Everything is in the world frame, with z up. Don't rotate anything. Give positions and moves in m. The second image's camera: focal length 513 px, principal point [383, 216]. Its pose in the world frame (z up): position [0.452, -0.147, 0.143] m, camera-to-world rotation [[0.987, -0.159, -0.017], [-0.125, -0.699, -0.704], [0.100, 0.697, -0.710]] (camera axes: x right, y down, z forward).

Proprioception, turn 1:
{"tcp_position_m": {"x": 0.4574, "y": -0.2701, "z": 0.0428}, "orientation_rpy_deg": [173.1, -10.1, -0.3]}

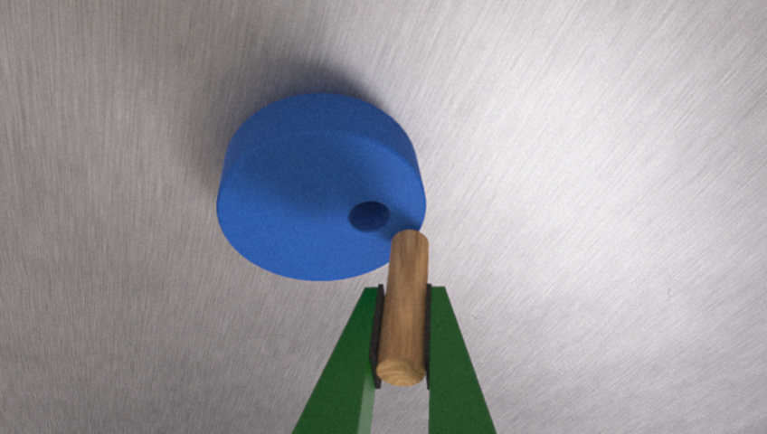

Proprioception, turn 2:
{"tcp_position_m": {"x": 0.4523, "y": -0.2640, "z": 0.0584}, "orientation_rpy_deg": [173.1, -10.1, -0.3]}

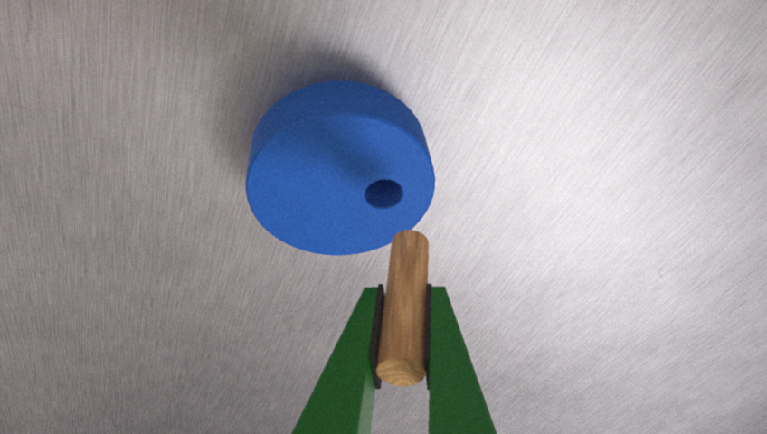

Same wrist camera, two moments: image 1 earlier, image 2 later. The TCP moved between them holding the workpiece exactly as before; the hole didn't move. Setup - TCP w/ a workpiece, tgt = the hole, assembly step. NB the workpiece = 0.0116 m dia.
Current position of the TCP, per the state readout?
{"x": 0.4523, "y": -0.2640, "z": 0.0584}
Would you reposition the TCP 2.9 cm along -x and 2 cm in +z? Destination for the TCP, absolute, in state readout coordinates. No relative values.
{"x": 0.4233, "y": -0.2640, "z": 0.0784}
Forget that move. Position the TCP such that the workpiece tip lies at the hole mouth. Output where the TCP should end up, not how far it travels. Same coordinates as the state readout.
{"x": 0.4466, "y": -0.2589, "z": 0.0397}
